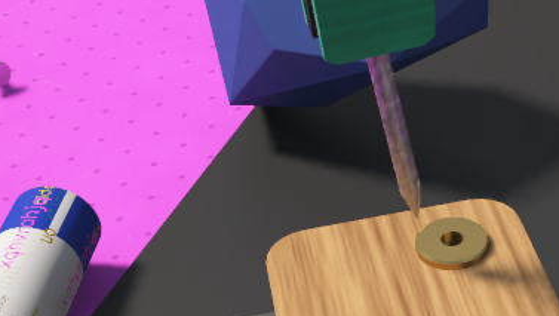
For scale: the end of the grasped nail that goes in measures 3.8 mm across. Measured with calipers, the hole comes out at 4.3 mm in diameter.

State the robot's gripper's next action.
Tilt the grasped nail's tail end 8° right and 6° closer to the camera, pivoting on its tip. Shift the grasped nail 6.1 mm right and 4.1 mm farther from the camera. Then guide it straight in.
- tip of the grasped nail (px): [417, 217]
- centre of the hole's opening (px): [452, 238]
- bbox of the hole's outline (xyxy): [440, 231, 463, 246]
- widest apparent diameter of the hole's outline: 23 px
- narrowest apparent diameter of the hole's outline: 15 px
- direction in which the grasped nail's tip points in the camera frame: [0.20, 0.83, 0.53]
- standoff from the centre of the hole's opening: 8.9 mm
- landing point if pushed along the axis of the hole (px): [420, 255]
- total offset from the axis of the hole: 7.3 mm
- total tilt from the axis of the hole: 10°
